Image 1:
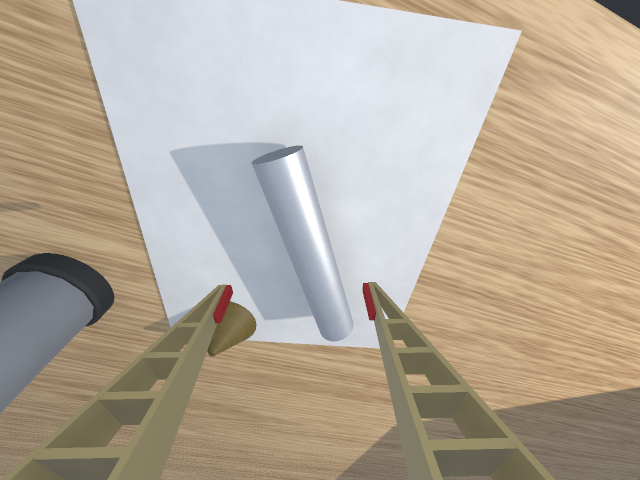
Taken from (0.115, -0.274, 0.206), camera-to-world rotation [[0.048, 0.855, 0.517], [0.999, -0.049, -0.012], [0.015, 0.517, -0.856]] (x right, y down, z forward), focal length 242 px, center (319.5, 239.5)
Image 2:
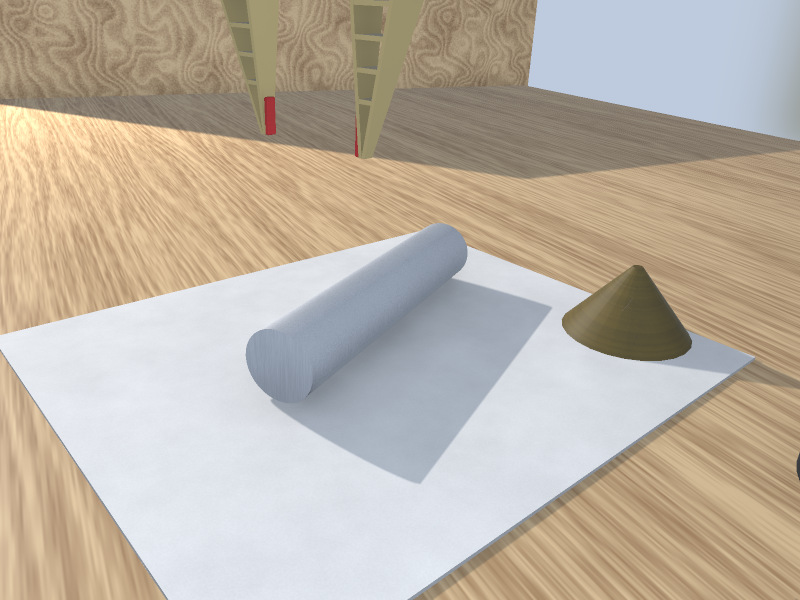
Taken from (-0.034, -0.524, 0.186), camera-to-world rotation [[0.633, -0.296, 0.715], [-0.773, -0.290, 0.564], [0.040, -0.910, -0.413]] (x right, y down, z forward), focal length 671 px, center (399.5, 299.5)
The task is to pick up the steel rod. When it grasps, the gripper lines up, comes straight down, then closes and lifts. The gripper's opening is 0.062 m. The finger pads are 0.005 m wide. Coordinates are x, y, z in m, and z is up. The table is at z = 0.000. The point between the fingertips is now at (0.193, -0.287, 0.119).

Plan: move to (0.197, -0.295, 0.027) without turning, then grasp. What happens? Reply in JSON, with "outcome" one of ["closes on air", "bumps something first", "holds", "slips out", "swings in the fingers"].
{"outcome": "slips out"}
